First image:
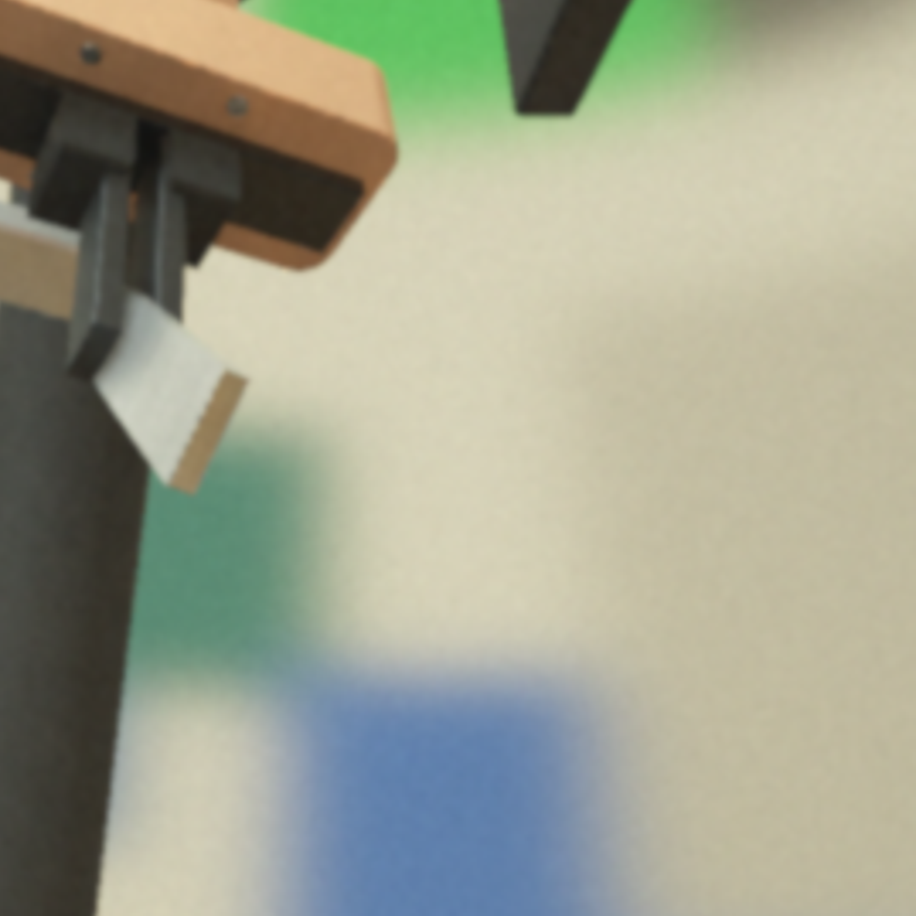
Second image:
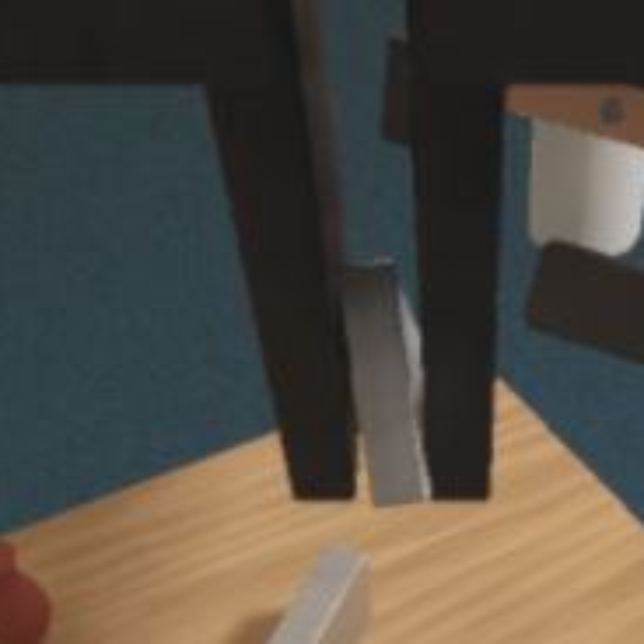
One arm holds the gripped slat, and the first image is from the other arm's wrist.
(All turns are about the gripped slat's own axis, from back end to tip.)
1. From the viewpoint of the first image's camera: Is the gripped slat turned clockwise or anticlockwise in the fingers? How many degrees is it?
Clockwise, 8 degrees
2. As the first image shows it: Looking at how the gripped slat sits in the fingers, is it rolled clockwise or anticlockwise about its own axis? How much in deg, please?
Clockwise, 8 degrees
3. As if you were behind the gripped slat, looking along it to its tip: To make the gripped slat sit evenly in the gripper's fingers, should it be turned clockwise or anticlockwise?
Clockwise
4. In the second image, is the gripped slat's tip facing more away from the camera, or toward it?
Away
